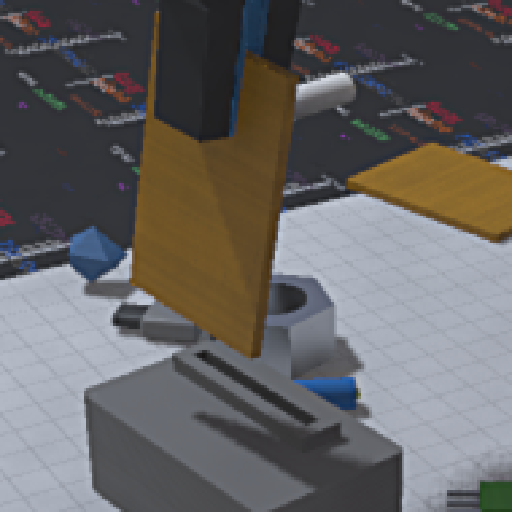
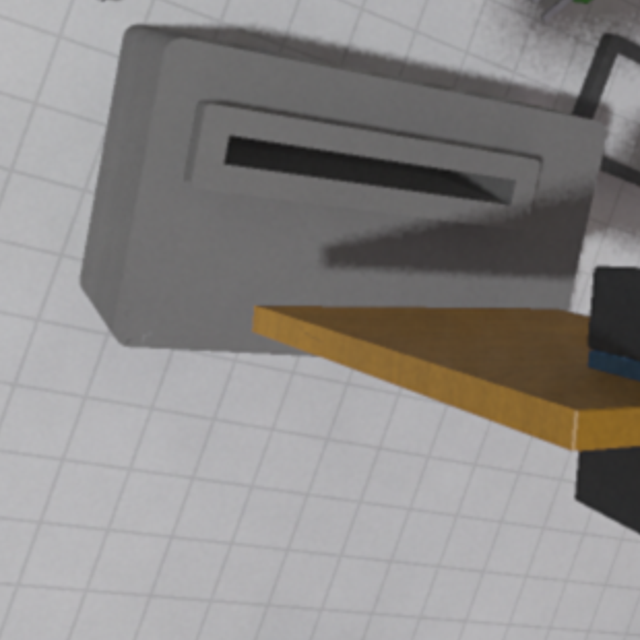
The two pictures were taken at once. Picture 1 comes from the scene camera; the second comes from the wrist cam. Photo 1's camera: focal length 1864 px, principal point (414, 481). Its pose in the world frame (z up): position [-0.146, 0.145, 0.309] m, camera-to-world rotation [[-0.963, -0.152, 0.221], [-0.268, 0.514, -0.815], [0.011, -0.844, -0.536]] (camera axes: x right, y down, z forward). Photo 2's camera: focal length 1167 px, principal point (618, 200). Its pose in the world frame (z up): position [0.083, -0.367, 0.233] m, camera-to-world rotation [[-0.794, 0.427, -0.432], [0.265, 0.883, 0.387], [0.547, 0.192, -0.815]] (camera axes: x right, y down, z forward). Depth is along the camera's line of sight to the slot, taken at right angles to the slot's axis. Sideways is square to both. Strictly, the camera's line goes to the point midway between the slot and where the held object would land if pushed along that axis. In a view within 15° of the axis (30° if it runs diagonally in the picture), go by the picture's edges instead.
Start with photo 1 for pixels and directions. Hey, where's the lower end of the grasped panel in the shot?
(193, 319)

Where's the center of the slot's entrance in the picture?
(254, 386)

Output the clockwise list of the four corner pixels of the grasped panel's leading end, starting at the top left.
(129, 283), (140, 281), (260, 357), (250, 360)

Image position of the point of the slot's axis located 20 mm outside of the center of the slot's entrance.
(251, 325)

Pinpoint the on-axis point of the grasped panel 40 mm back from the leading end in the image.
(208, 185)

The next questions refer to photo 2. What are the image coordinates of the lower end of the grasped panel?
(417, 318)

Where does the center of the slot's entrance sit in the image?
(380, 172)

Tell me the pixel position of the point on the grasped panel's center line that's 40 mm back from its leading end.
(562, 358)

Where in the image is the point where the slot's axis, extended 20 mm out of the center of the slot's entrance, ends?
(427, 194)

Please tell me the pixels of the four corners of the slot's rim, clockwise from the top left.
(229, 134), (516, 180), (511, 205), (223, 164)

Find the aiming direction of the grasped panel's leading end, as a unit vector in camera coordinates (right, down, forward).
[-0.62, -0.05, 0.78]

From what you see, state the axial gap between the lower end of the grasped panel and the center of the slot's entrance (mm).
28.0 mm

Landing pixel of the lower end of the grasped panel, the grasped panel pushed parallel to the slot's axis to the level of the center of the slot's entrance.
(353, 275)

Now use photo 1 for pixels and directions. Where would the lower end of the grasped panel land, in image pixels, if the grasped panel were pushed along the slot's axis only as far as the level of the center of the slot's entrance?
(198, 405)

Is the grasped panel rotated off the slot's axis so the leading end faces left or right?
Left

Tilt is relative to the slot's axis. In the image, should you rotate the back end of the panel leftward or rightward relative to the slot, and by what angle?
Leftward, 9°

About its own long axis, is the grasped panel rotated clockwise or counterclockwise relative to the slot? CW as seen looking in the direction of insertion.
Counterclockwise

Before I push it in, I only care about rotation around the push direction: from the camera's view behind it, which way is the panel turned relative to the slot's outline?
Counterclockwise

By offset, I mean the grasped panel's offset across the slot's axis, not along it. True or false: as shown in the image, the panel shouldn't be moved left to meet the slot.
True

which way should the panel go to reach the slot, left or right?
right

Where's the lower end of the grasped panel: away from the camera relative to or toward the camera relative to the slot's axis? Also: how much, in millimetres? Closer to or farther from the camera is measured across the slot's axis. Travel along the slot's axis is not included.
Toward, 10.0 mm

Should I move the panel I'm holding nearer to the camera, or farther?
I should move it farther.

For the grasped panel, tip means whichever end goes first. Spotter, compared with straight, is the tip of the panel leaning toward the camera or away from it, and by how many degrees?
Toward the camera, 2°
